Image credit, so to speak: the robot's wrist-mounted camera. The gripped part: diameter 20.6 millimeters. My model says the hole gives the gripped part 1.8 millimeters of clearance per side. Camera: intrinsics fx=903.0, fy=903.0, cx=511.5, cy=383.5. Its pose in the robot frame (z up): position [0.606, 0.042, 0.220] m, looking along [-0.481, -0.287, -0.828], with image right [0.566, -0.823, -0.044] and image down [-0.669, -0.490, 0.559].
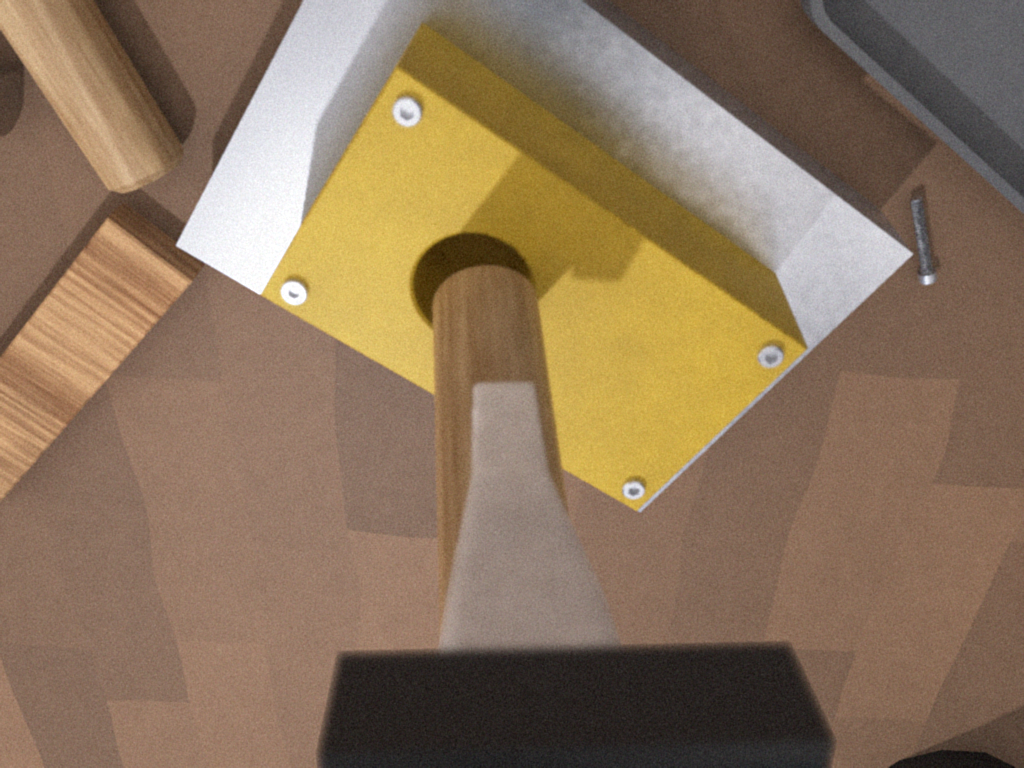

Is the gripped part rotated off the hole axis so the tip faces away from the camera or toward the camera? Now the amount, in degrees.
Toward, 11°
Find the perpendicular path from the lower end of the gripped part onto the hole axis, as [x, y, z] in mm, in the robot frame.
[-1.6, 2.3, 0.0]
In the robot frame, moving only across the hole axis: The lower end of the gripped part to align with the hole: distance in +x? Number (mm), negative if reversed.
-1.6
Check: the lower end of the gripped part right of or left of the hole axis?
Right
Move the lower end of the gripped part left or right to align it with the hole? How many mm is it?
Left, 2.7 mm
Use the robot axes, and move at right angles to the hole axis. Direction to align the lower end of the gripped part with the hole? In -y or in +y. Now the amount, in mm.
+y, 2.3 mm
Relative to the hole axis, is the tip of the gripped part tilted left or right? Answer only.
Left
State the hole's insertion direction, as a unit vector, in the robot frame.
[0.00, 0.00, -1.00]
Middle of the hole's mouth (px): x=472, y=289
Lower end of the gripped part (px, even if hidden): x=485, y=300
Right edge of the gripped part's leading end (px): x=526, y=302
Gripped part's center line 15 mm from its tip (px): x=489, y=353
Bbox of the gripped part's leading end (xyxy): [443, 267, 526, 330]
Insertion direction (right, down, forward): [0.04, -0.56, 0.83]
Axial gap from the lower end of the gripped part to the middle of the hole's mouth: 4.1 mm
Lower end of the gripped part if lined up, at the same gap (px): x=471, y=299
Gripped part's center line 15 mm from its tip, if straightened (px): x=479, y=339
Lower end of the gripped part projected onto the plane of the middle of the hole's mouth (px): x=486, y=290
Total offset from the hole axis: 2.8 mm
